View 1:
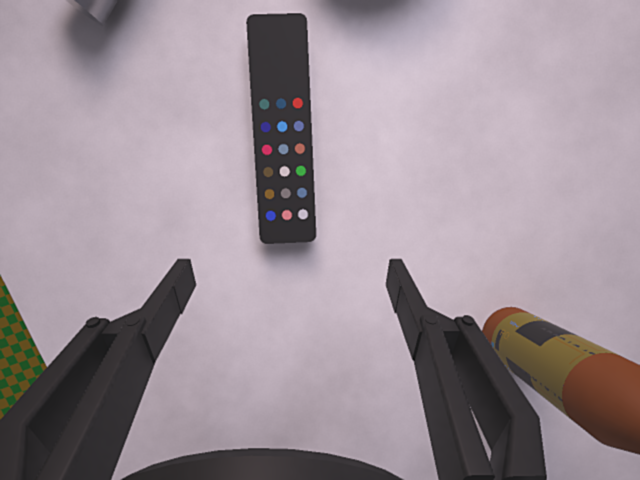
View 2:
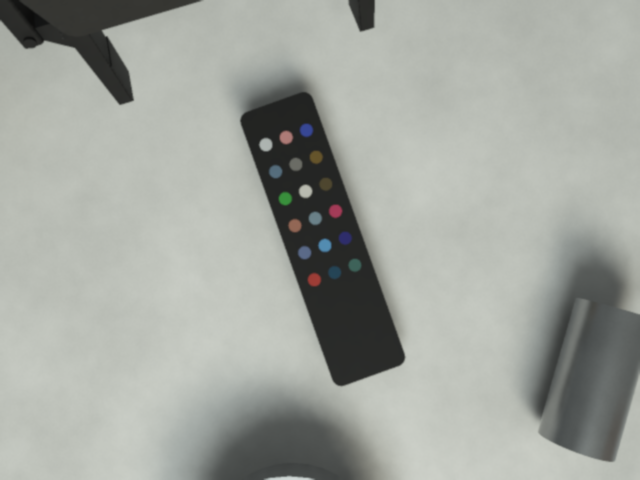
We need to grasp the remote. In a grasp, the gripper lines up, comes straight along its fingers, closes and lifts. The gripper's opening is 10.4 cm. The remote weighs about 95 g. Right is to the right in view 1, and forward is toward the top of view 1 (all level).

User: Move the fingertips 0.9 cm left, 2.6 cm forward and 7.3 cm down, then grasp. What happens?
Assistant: It's held firmly, and lifts cleanly.

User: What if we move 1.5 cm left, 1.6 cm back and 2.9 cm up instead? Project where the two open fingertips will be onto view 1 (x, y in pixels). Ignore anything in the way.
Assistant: (136, 320) and (368, 319)

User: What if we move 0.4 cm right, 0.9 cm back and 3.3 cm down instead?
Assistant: (219, 275) and (380, 275)
